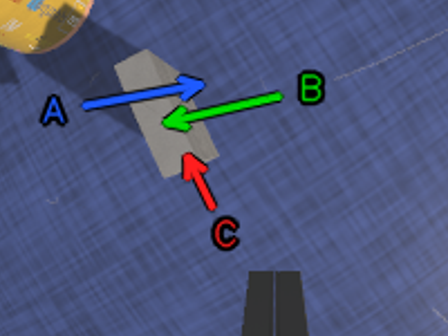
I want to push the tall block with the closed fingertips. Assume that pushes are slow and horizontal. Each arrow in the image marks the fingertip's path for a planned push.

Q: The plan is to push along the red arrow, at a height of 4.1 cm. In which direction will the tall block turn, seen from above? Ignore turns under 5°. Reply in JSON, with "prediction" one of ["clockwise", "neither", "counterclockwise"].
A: {"prediction": "neither"}
